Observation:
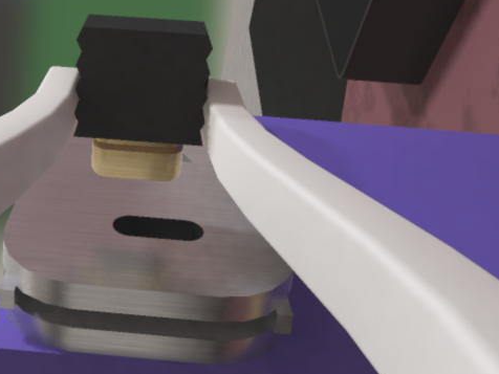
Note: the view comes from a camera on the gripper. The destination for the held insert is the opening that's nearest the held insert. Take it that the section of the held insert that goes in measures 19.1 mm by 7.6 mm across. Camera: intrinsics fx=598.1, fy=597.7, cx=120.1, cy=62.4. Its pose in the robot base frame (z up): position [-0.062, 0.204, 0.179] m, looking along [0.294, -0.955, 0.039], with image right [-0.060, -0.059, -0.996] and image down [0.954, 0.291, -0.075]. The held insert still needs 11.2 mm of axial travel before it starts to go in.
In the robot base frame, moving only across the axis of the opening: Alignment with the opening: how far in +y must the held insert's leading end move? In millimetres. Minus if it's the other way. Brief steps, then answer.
Move right ≈ 5.7 mm, along [0.00, 0.02, -1.00]
Move away from the camera ≈ -3.3 mm, along [0.00, -1.00, -0.02]
y: 5.7 × 0.02 + -3.3 × -1.0 = 3.4 mm
Answer: 3.4
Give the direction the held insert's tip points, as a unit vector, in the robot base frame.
[1.00, 0.00, -0.01]
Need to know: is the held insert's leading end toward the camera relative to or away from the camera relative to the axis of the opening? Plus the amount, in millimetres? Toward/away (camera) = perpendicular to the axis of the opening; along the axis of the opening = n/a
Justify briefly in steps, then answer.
Tip at [135, 171], opening at [158, 227]
Gap along the axis ≈ 11.2 mm
Pushed straight in, it lands at [132, 216]
Its miss has a component of 8.4 px away from the camera
Scale that way ≈ 2.52 px/mm
Offset = 8.4 / 2.52 = 3.3 mm
Answer: away, 3.3 mm
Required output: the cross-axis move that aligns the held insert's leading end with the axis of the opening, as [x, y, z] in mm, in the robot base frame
[0.0, 3.5, -5.6]
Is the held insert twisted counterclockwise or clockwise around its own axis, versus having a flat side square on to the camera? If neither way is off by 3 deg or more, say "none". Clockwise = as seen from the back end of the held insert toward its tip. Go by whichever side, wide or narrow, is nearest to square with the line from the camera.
none
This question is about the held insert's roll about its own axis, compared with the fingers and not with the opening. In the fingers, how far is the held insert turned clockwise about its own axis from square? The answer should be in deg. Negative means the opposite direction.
0
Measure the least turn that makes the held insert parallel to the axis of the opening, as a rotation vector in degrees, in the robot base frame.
[0, 0, 0]
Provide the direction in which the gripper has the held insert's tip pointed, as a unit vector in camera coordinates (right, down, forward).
[-0.05, 0.95, 0.29]
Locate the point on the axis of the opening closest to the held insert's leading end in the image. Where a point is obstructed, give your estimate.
[162, 180]
